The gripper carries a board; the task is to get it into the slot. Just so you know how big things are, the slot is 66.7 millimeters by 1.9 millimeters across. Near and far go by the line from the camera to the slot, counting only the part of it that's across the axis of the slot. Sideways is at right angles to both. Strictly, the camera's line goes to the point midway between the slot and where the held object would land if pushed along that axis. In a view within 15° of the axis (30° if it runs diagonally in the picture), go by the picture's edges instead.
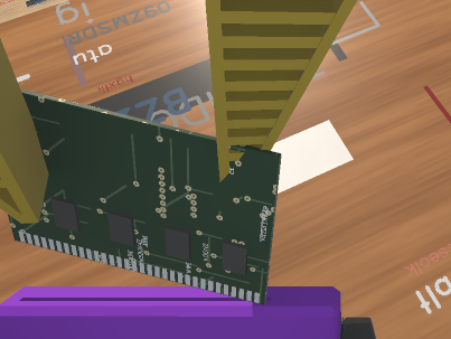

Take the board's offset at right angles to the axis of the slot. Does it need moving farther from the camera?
Yes.
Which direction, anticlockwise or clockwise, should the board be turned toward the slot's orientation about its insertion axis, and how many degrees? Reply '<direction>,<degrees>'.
anticlockwise,8
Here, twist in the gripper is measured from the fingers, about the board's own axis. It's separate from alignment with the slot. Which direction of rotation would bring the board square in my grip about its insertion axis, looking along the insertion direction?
Counterclockwise
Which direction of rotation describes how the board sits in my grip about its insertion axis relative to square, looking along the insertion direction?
Clockwise
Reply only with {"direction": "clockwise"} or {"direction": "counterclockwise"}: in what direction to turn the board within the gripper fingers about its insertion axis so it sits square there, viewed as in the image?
{"direction": "counterclockwise"}
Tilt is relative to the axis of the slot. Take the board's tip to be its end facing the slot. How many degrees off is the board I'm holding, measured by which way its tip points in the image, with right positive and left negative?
-2°
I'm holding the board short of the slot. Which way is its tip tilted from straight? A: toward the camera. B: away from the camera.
B
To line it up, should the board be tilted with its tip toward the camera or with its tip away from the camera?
Tilt it 21° with its tip toward the camera.
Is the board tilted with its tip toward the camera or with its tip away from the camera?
It's tilted 21° with its tip away from the camera.
